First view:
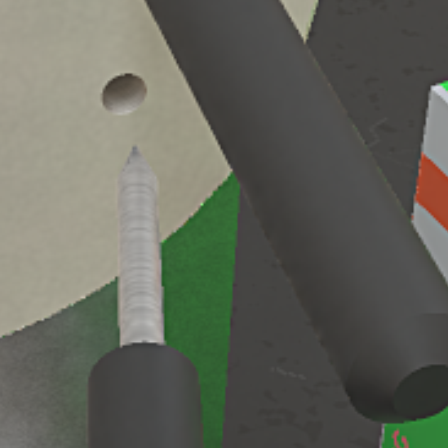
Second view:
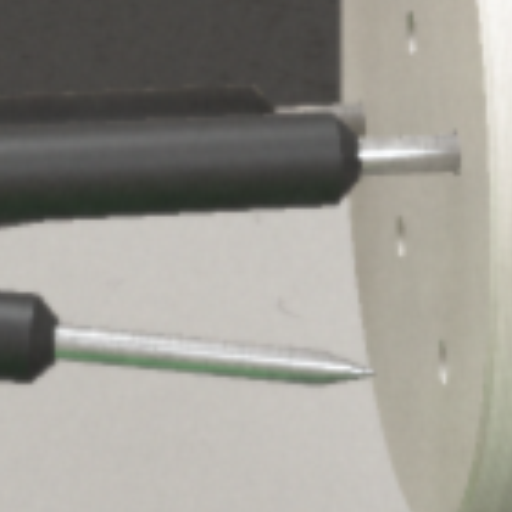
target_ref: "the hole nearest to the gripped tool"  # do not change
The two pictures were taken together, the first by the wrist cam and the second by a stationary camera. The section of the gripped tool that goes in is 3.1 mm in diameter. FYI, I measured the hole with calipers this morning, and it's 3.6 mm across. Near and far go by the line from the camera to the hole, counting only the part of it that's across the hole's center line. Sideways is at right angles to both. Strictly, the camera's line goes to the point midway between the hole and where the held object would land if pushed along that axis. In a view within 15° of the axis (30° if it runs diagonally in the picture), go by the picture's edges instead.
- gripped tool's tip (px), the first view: [135, 147]
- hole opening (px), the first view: [124, 94]
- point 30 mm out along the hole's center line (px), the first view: [239, 337]
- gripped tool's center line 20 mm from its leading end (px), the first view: [141, 310]
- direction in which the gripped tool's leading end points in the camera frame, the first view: [0.00, -0.71, 0.70]
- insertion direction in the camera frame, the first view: [-0.25, -0.71, 0.66]
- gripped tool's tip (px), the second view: [375, 373]
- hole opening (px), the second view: [443, 361]
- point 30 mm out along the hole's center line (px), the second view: [79, 383]
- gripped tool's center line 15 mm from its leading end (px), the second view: [194, 355]
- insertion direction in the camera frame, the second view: [0.98, -0.07, 0.20]
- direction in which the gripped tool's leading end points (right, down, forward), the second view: [1.00, 0.10, 0.01]
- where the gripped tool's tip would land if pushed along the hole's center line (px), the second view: [441, 369]
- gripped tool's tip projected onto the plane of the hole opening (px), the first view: [116, 107]

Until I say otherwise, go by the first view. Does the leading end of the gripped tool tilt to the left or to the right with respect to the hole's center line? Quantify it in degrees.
right, 13°

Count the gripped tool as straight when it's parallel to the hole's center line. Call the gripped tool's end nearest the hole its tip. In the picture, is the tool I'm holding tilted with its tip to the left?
No

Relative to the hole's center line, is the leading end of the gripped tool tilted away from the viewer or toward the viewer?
away

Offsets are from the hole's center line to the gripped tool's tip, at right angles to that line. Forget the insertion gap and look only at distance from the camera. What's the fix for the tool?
Move it toward the camera.

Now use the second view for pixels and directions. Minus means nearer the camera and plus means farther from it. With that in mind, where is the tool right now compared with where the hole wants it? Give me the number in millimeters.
+1 mm

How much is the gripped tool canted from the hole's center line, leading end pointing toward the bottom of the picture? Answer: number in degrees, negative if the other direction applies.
9

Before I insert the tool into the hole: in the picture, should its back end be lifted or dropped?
Dropped
